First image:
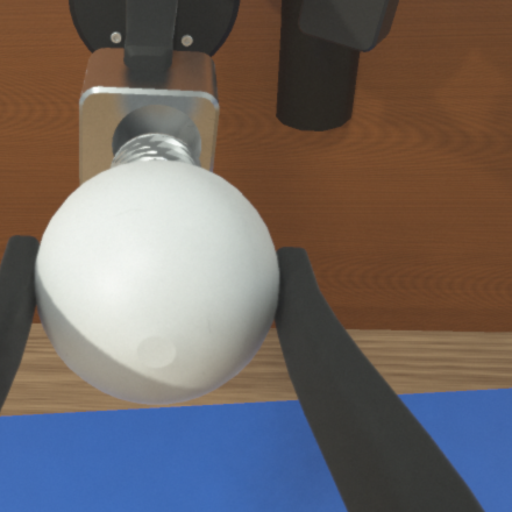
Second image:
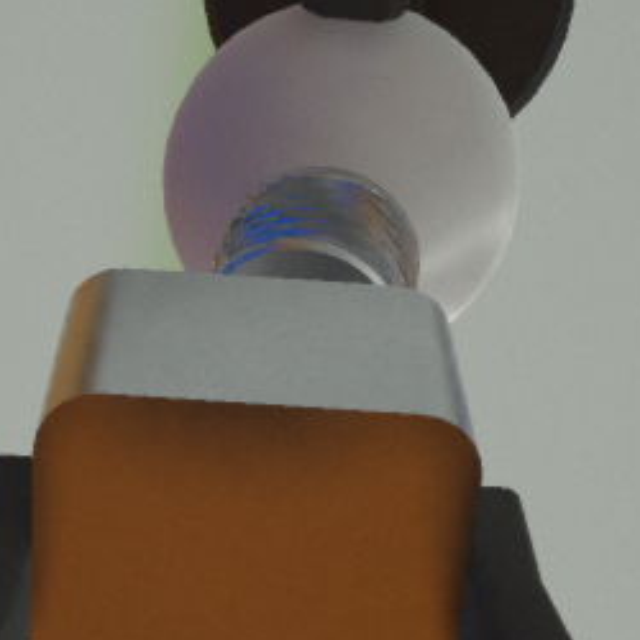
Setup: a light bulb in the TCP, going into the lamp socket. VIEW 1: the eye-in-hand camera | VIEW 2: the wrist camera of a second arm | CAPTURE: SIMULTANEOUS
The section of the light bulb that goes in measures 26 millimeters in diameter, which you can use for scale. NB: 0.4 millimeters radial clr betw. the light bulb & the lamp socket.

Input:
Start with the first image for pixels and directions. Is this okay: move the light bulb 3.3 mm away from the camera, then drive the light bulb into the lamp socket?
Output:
No. Tilt the light bulb's tail end 7 degrees away from the camera, pivoting on its leading end. Then make that move, and push it straight in.
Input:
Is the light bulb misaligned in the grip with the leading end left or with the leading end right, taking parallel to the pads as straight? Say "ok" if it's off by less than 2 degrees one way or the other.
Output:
ok
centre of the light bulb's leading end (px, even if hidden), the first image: (155, 175)
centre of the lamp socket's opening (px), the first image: (156, 146)
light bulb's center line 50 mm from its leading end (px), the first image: (155, 265)
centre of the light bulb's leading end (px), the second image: (299, 344)
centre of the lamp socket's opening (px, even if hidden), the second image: (271, 429)
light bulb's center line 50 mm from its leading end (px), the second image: (335, 199)
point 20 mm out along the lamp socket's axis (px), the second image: (271, 352)
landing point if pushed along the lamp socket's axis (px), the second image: (303, 432)
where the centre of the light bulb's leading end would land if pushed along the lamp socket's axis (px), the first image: (157, 136)
